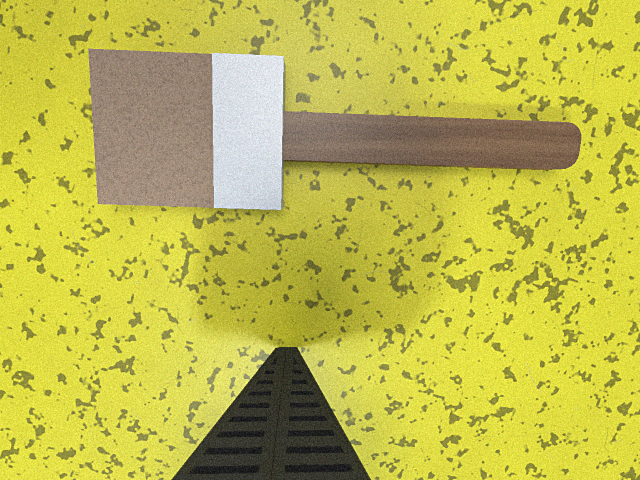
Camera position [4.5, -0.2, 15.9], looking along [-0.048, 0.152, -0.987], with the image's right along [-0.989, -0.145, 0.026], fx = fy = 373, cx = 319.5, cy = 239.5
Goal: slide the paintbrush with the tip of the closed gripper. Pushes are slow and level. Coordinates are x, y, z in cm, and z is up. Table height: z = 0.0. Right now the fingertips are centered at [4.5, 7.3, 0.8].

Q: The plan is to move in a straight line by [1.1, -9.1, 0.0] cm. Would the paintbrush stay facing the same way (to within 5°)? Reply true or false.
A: true

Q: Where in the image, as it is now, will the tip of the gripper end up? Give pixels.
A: [288, 134]
